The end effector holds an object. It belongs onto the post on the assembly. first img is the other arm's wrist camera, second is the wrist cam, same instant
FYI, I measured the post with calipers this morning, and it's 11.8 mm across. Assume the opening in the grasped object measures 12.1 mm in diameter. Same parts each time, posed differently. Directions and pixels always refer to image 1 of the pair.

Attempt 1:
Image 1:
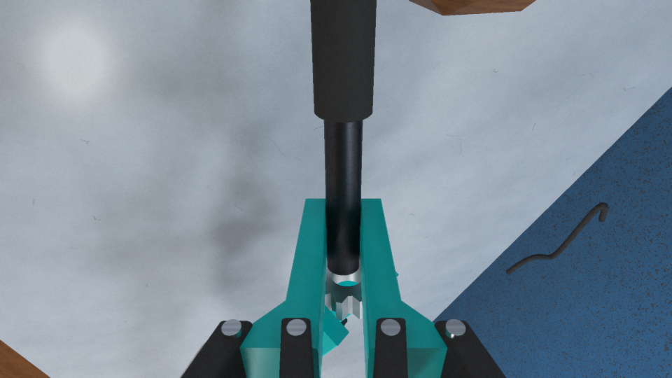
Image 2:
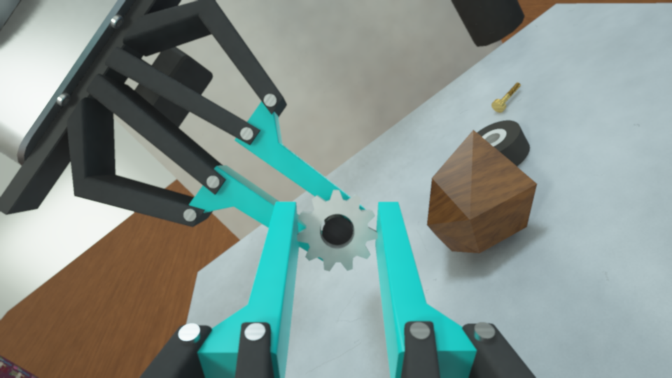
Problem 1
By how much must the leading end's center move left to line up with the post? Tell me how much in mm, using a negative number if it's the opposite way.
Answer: 1.6
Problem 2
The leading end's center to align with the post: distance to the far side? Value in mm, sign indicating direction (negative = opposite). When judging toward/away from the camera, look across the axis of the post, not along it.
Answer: 1.1
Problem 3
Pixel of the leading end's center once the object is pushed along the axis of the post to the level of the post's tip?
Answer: [347, 266]
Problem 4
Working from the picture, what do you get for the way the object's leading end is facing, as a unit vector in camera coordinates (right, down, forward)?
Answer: [-0.02, -0.86, -0.51]

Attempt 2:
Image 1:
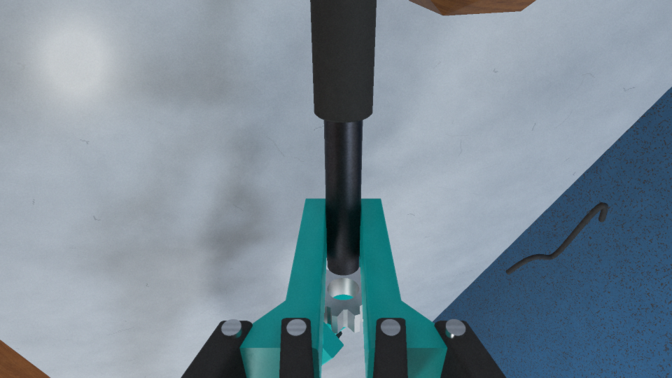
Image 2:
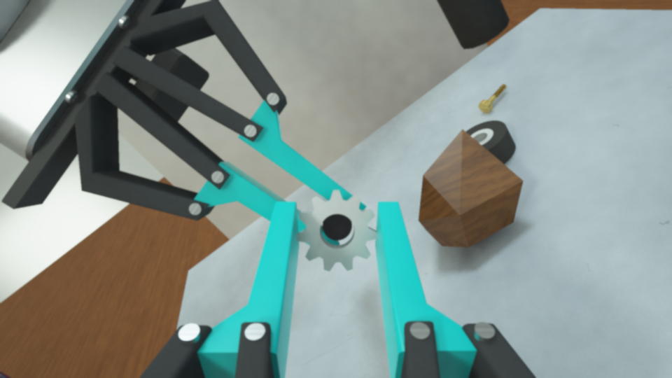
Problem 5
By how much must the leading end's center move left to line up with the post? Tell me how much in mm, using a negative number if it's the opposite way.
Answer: 0.0
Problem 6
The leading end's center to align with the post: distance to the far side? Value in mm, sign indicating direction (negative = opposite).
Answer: 0.0
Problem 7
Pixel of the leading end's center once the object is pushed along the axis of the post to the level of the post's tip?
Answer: [343, 264]
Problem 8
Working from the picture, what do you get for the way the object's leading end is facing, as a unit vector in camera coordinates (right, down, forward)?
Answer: [0.00, -0.87, -0.48]
